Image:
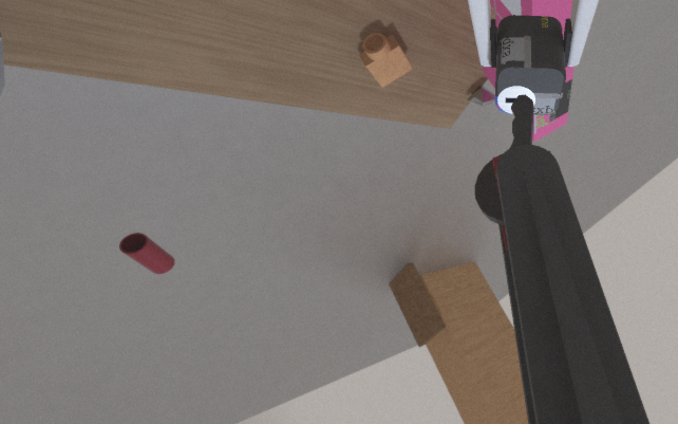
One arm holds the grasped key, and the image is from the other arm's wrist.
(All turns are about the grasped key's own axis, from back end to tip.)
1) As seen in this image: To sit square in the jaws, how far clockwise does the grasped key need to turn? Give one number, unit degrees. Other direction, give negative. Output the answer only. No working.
+16
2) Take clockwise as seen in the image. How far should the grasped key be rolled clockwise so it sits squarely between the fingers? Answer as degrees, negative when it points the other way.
+16
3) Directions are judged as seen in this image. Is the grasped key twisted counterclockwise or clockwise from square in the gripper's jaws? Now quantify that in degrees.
16 deg counterclockwise
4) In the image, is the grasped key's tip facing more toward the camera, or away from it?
away
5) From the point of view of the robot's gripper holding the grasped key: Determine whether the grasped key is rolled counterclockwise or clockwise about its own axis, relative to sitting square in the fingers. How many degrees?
16 deg counterclockwise
